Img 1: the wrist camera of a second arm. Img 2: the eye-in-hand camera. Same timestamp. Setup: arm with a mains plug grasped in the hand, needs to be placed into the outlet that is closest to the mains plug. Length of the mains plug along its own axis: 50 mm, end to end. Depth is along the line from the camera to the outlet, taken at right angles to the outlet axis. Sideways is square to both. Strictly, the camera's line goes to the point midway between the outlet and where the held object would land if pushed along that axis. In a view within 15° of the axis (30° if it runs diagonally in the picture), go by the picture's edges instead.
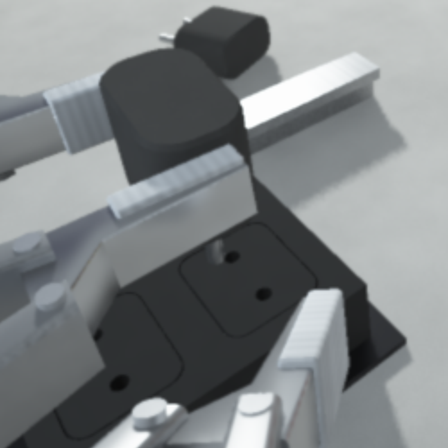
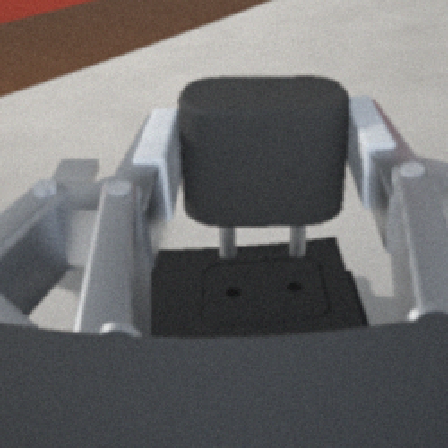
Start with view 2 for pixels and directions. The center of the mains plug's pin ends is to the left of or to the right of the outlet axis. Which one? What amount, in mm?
0 mm
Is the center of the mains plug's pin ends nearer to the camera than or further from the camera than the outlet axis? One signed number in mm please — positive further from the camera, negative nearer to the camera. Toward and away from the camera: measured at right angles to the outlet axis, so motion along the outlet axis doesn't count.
-10
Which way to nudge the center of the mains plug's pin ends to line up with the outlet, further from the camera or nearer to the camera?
further
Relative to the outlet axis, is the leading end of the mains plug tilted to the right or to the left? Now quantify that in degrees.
left, 3°
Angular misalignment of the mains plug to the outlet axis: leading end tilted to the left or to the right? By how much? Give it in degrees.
left, 3°
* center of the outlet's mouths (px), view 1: (247, 275)
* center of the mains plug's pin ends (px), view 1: (201, 237)
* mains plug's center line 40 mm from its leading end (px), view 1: (176, 123)
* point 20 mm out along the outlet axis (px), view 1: (237, 227)
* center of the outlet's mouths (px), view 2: (264, 289)
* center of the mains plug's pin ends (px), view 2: (262, 255)
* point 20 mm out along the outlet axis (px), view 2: (261, 241)
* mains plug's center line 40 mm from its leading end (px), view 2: (263, 127)
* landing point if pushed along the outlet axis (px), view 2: (265, 311)
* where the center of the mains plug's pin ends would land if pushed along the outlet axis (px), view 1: (216, 292)
